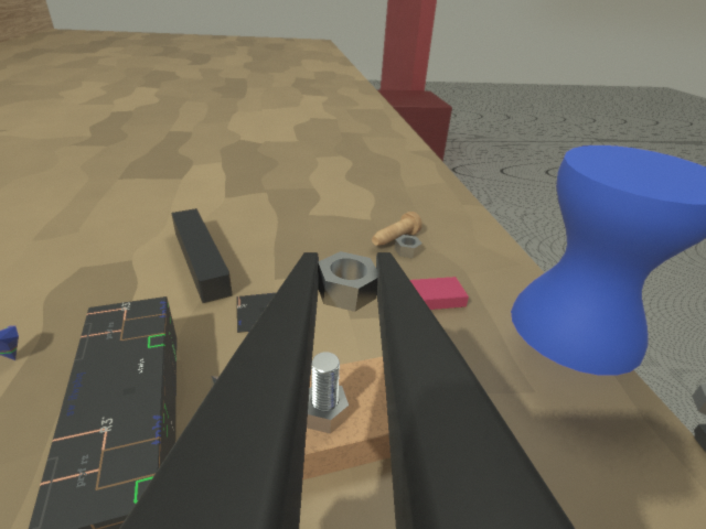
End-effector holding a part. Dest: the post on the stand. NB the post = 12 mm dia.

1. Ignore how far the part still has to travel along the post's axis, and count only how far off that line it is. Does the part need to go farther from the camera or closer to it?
Farther from the camera, by 6 mm.

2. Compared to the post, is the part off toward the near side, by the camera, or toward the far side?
Toward the near side, 6 mm.

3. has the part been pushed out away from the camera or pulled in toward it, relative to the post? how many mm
pulled in toward the camera, 6 mm

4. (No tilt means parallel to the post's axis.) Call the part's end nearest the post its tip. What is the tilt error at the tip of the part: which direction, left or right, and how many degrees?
Left, 3.2°

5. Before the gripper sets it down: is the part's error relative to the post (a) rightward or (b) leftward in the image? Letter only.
a

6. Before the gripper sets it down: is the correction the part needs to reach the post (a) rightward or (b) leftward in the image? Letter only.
b

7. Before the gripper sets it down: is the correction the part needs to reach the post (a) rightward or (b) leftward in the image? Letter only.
b
